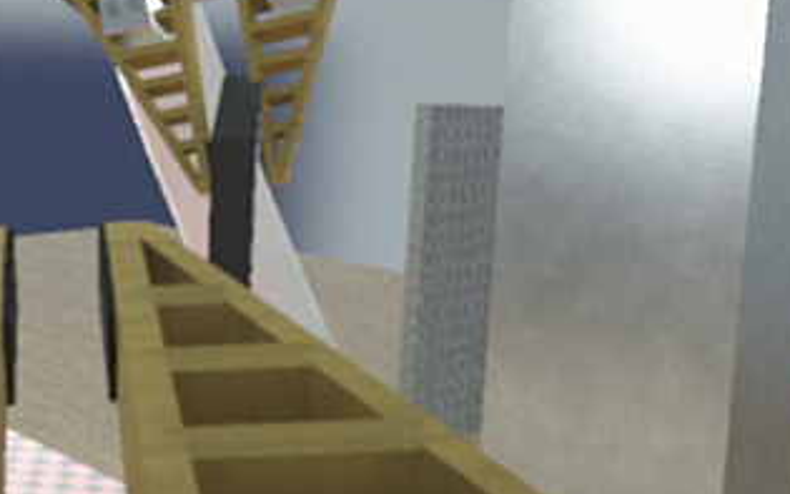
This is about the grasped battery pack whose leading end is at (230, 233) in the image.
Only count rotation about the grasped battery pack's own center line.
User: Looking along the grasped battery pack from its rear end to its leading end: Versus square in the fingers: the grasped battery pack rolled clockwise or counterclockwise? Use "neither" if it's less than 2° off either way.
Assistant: counterclockwise
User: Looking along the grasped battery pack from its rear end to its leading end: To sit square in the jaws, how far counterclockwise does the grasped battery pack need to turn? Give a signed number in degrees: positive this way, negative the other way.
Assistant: -14
